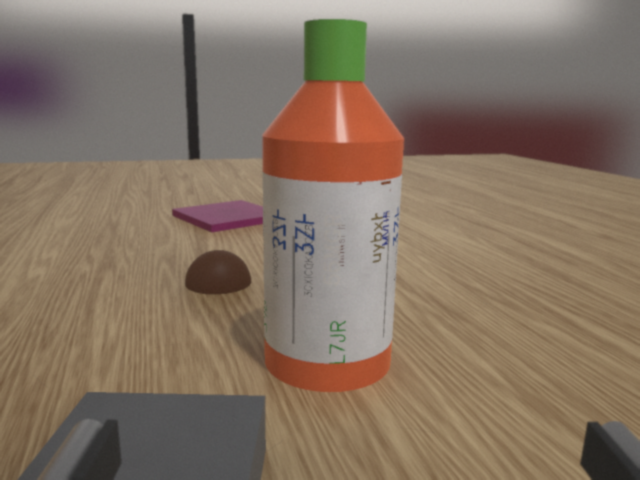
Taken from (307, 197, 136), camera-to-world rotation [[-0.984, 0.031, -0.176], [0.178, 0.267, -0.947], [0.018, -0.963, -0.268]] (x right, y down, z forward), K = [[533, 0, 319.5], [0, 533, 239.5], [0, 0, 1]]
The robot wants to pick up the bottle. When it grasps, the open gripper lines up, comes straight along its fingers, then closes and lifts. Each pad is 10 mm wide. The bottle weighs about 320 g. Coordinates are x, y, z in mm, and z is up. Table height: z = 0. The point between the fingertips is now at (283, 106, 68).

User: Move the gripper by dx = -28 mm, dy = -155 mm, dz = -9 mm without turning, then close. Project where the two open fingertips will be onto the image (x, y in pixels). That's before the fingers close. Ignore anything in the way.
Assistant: (238, 254) and (429, 256)

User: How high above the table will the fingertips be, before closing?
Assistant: 59 mm

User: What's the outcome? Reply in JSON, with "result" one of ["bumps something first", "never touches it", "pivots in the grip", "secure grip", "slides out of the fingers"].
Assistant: {"result": "secure grip"}

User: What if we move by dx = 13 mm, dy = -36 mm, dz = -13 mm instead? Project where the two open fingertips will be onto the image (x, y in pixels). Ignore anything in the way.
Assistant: (97, 404) and (447, 406)
